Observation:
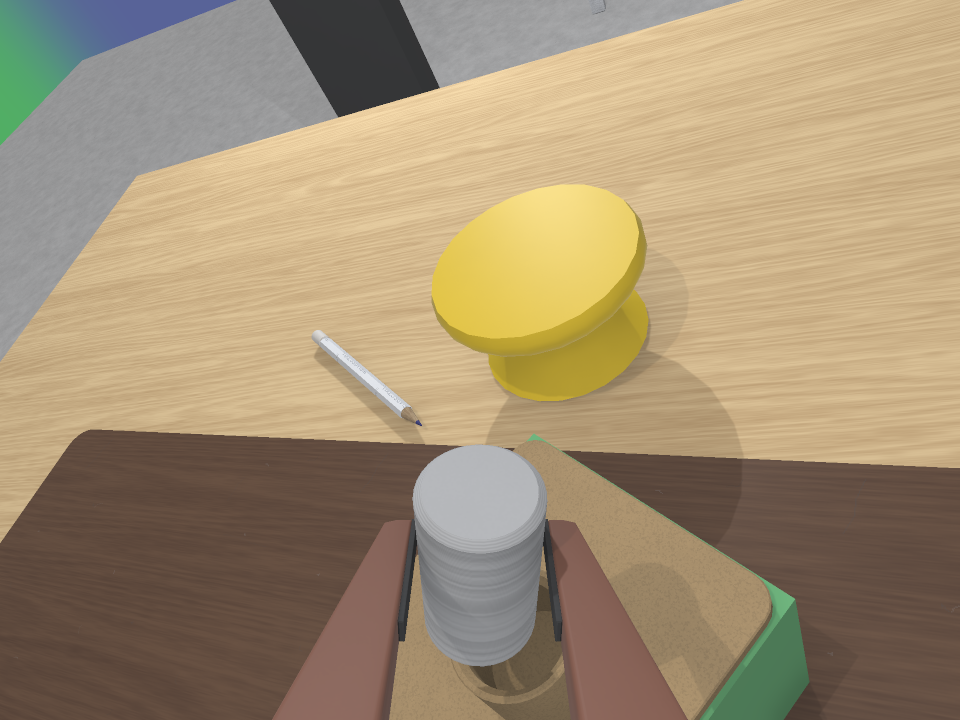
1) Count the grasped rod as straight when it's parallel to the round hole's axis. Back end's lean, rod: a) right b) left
a
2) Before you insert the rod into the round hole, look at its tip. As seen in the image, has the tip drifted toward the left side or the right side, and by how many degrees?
The left side, 22 degrees
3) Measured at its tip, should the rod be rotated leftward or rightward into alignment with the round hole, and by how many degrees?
Rightward, 22°
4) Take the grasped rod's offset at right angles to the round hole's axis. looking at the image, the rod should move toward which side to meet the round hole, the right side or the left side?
the right side
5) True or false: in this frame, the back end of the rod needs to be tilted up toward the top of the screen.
False
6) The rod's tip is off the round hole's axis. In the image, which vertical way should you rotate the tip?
Up
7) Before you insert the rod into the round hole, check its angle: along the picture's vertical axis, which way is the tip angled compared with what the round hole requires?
Down
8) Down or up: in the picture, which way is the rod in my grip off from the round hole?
up
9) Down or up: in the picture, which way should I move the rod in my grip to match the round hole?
down
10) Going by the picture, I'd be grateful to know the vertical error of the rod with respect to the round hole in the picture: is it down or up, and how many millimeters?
Up, 1.2 mm
